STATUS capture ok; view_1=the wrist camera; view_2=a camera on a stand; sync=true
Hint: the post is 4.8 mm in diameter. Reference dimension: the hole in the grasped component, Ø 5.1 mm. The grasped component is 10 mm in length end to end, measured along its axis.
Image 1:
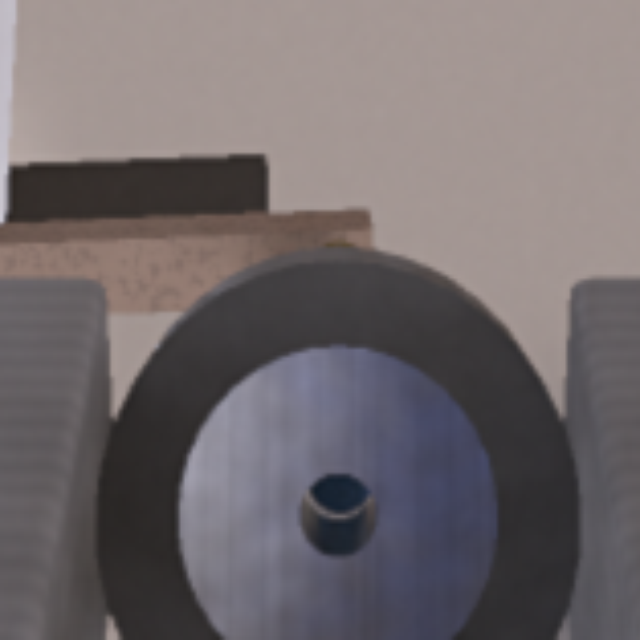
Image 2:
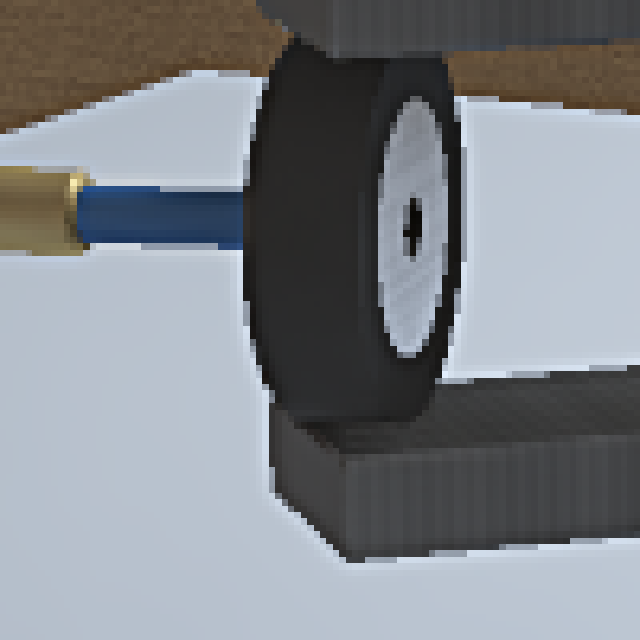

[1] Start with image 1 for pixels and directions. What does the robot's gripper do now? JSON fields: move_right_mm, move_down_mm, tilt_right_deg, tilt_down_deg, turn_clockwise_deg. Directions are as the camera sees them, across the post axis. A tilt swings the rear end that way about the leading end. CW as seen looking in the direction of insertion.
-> {"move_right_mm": 0.1, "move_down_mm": -0.1, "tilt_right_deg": 0, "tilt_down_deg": 0, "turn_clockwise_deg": 0}
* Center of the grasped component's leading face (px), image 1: x=338, y=479
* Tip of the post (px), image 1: x=340, y=478
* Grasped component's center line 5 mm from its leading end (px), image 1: x=338, y=497
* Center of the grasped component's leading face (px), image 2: x=298, y=223
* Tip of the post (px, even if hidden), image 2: x=296, y=221
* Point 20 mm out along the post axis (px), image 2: x=534, y=231
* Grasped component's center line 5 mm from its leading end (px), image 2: x=357, y=225
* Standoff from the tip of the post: 0.1 mm
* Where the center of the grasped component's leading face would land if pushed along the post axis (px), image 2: x=297, y=223
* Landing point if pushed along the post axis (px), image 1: x=338, y=478
